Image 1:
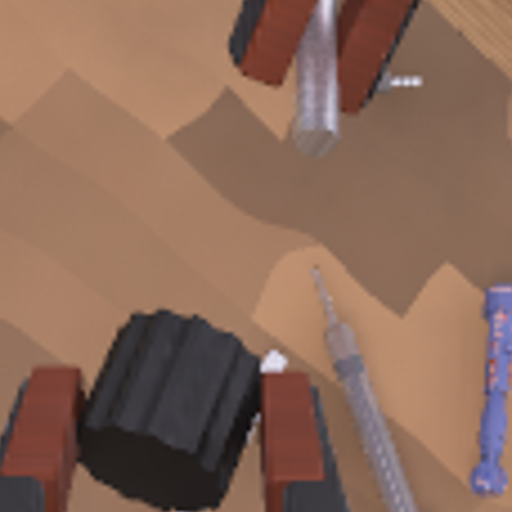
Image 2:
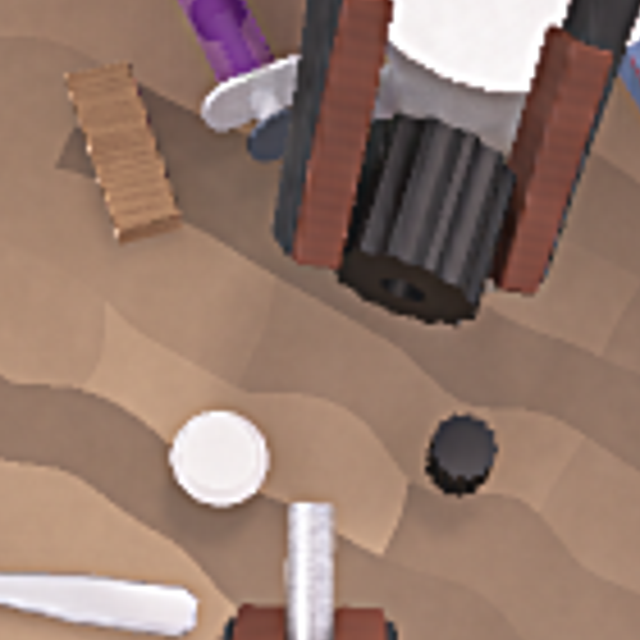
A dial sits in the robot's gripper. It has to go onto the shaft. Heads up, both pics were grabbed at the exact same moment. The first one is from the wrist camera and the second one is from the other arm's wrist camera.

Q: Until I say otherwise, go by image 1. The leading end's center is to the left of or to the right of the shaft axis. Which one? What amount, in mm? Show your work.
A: Leading end at x=193, y=359, shaft at x=316, y=142
Gap along the axis ≈ 30.7 mm
Pushed straight on, it lands at x=201, y=176
Its miss has a component of 114.6 px to the left
Scale that way ≈ 7.03 px/mm
Offset = 114.6 / 7.03 = 16.3 mm
Answer: 16.3 mm left

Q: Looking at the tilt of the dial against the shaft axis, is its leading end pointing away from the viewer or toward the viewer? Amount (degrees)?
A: 3 degrees away

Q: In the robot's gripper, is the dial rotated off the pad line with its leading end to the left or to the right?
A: Right

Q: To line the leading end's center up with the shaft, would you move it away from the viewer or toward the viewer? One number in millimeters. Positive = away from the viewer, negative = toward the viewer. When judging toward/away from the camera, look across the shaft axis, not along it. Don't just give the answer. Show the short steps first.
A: Image 1: leading end at x=193, y=359, shaft at x=316, y=142
Image 2: leading end at x=402, y=289, shaft at x=311, y=506
Let g be the gap along the axis, d the offset away from image 1's camera, and s the offset to the right in image 1
s ≈ -16.3 mm
In image 1 it looks 28.1 mm out along the axis: 0.76 g + 0.65 d + 0.04 s = 28.1
In image 2 it looks 29.2 mm out along the axis: 1.0 g - 0.09 d + 0.04 s = 29.2
Solving: g = 30.6 mm, d = 8.4 mm
Answer: -8.4

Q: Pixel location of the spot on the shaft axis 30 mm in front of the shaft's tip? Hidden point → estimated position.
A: x=316, y=326

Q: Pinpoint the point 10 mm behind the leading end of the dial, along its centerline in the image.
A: x=168, y=420

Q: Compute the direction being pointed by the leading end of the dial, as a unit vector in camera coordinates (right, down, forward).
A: [0.29, -0.86, 0.41]

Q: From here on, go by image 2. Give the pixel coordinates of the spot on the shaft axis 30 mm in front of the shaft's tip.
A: x=313, y=259

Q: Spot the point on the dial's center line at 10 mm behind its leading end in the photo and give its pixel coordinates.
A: x=424, y=218

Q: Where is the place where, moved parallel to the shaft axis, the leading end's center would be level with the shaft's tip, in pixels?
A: x=398, y=519
